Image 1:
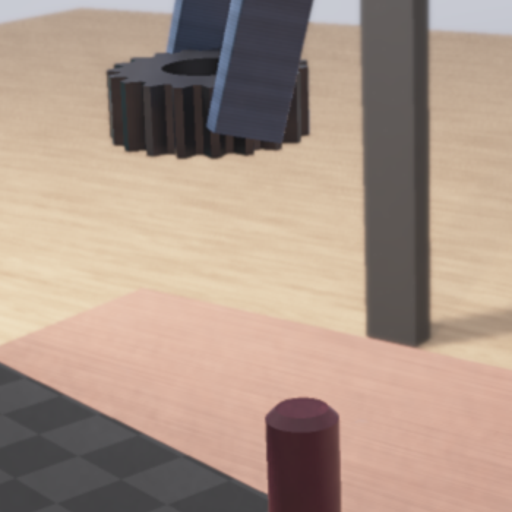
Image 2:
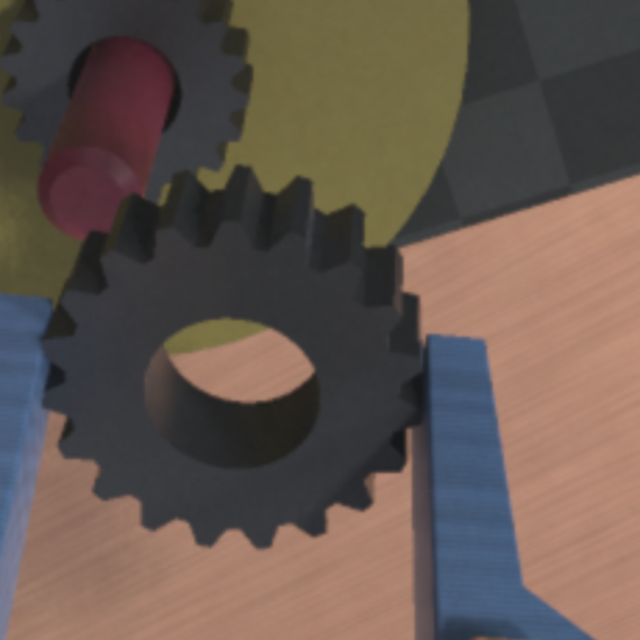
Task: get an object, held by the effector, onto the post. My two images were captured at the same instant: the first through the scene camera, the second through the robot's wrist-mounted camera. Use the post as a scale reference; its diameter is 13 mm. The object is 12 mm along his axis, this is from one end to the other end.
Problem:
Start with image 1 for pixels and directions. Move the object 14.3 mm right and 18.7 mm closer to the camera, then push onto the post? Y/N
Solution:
Yes. It's already straight, so go ahead.
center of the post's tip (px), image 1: (301, 407)
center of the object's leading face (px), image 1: (210, 134)
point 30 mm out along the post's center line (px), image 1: (296, 242)
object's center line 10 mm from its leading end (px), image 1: (207, 79)
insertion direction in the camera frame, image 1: [0.05, 0.96, 0.28]
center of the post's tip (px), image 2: (87, 201)
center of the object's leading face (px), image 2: (243, 331)
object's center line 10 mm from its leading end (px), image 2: (234, 383)
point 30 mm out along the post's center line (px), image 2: (48, 317)
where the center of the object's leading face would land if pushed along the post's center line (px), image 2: (266, 151)
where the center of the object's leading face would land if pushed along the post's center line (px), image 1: (221, 371)
